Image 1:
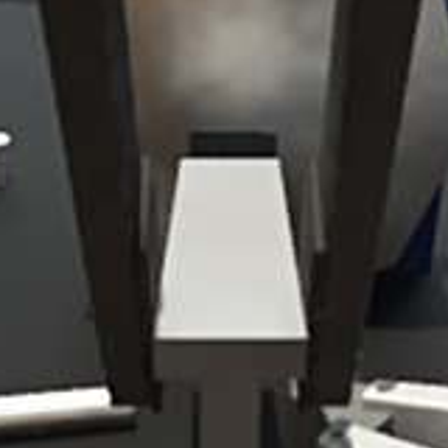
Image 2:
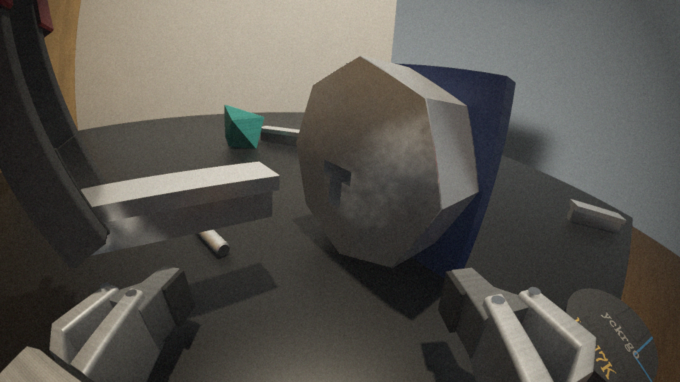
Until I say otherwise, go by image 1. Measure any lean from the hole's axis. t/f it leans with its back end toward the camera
true

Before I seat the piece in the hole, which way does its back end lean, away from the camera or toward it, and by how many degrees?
Toward the camera, by 2 degrees.

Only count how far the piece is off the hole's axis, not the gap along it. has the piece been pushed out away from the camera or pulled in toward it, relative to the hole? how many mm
pulled in toward the camera, 4.6 mm
